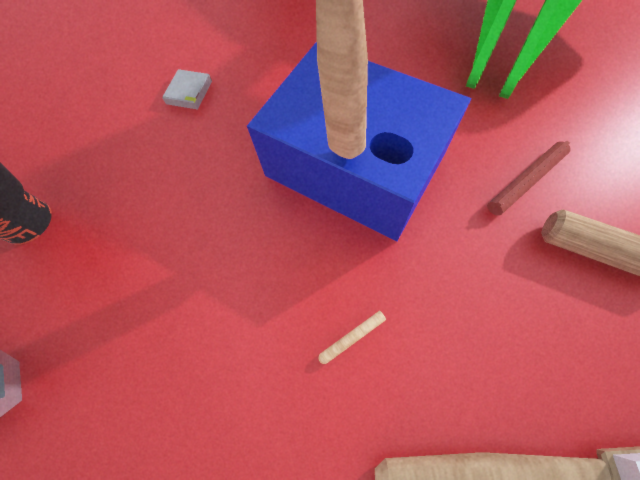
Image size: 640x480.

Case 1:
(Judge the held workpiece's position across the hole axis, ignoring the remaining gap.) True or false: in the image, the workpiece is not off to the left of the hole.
False

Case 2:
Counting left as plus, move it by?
-15.9 mm

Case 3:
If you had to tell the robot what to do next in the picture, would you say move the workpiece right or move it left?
I'd say move it right.

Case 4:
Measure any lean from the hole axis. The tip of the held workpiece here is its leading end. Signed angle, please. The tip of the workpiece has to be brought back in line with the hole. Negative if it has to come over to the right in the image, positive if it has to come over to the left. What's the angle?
4°

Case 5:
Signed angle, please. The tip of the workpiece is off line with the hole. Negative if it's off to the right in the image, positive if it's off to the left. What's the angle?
-4°

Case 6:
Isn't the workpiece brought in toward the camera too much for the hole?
Yes

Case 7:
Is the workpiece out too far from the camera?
No

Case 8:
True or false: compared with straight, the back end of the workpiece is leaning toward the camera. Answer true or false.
false

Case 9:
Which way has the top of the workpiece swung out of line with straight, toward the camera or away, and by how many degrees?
Away from the camera, 2°
